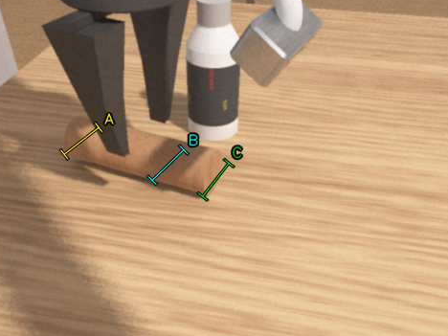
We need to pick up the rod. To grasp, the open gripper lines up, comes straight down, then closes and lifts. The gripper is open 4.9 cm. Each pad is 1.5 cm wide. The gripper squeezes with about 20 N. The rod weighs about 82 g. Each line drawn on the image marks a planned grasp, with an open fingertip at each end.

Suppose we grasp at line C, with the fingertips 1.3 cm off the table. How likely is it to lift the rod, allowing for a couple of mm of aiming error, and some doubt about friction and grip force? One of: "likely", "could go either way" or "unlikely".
likely
